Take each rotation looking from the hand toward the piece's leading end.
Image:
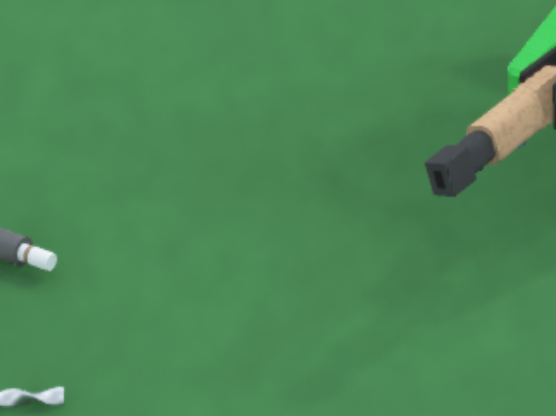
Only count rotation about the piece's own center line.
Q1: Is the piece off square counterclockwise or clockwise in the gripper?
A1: Clockwise
